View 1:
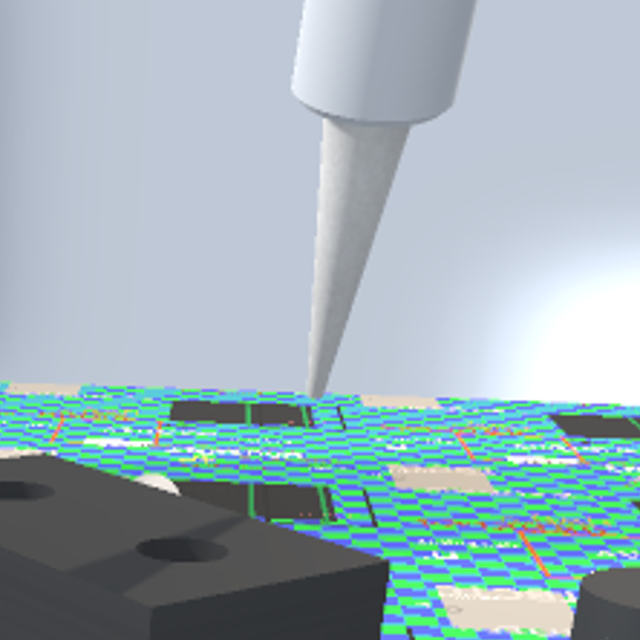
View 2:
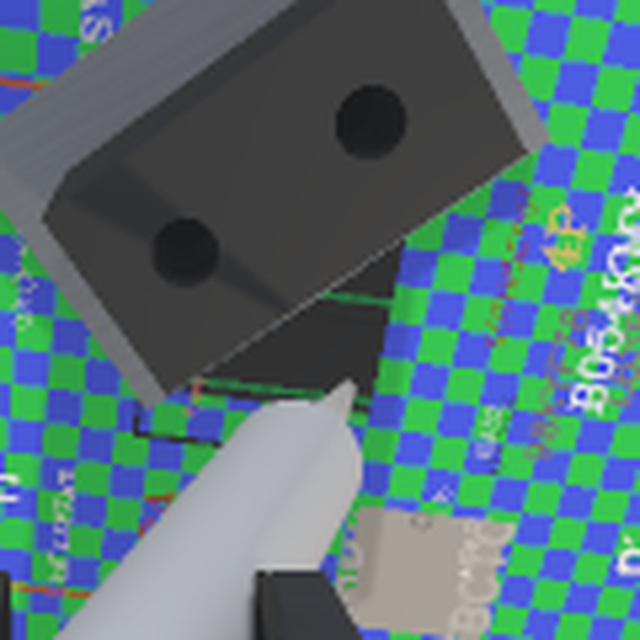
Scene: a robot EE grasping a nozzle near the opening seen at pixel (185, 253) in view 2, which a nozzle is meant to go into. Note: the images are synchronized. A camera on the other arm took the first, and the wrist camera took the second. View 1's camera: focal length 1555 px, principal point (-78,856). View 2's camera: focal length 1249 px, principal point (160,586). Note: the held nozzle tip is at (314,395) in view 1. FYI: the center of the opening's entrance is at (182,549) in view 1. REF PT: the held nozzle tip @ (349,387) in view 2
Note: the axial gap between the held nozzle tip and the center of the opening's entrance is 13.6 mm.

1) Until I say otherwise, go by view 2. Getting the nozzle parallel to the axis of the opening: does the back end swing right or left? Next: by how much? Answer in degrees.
right, 19 deg
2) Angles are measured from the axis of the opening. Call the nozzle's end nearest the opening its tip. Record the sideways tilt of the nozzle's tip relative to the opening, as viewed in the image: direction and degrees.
Right, 19°
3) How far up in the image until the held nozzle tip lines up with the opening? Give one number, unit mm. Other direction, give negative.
18
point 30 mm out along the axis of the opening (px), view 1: (203,279)
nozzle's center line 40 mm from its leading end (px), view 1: (378,61)
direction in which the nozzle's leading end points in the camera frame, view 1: [0.00, 0.71, 0.71]
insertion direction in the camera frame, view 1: [-0.01, 0.90, 0.44]
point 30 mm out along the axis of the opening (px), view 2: (189,293)
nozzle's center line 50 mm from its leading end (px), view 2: (271,500)
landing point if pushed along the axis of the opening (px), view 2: (338,364)
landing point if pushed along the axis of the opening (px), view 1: (302,500)
